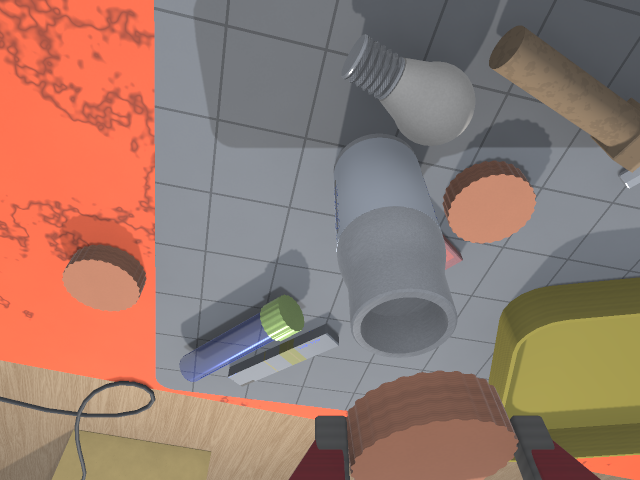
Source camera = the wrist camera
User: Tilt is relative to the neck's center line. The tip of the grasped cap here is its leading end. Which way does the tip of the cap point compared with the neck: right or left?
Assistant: Left
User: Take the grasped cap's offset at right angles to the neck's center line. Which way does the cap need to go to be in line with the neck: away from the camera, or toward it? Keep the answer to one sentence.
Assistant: It needs to go away from the camera.
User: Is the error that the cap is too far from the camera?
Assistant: No
